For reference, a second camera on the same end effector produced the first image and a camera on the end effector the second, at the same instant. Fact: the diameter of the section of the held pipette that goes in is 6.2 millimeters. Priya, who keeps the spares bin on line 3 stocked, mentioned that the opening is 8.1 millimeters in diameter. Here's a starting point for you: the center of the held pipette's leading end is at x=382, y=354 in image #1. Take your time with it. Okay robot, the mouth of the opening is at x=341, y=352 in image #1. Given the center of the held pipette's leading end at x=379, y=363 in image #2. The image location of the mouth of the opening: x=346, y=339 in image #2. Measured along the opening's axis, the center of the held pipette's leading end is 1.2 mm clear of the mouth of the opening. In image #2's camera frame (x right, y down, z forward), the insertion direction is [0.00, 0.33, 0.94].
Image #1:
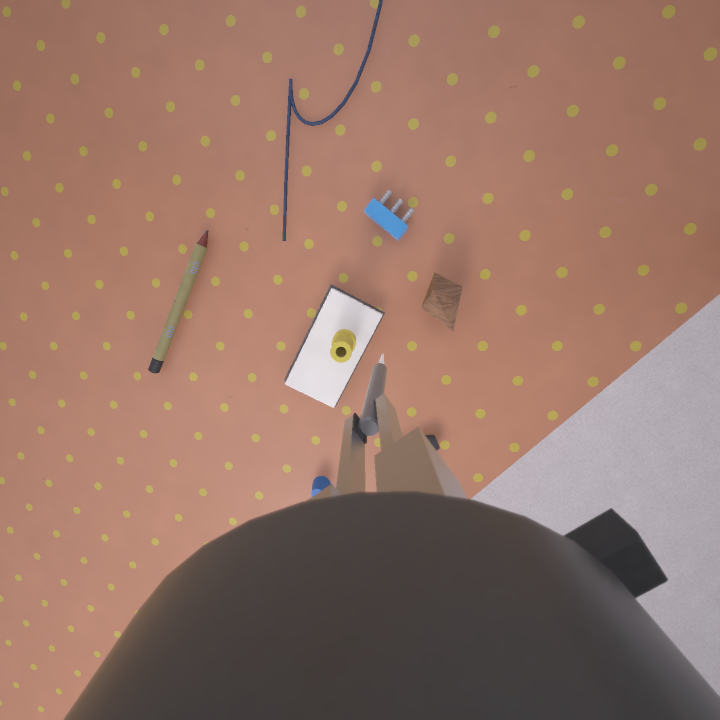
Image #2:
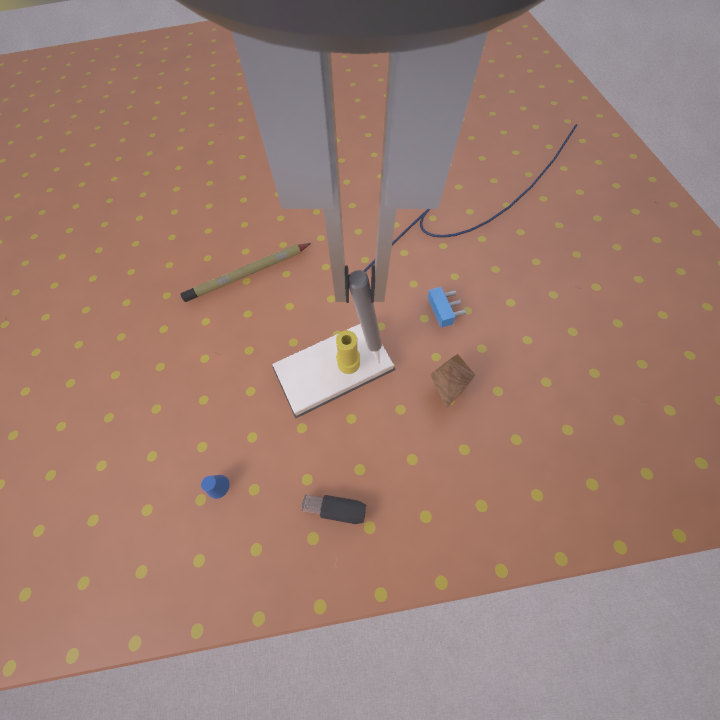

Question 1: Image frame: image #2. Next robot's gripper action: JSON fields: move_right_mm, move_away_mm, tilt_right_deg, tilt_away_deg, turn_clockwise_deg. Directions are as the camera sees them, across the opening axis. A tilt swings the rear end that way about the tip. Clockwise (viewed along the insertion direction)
{"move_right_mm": -24.4, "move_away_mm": 18.6, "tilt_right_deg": 8, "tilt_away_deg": 0, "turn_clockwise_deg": 0}
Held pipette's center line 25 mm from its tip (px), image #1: x=380, y=364
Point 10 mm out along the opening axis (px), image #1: x=340, y=354
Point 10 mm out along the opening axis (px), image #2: x=346, y=334
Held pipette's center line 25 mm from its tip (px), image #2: x=376, y=351
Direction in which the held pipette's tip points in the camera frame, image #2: [0.13, 0.33, 0.94]
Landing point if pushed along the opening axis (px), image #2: x=379, y=363
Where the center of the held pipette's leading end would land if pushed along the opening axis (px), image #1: x=382, y=353

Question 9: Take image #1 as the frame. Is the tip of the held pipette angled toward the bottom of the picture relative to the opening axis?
No
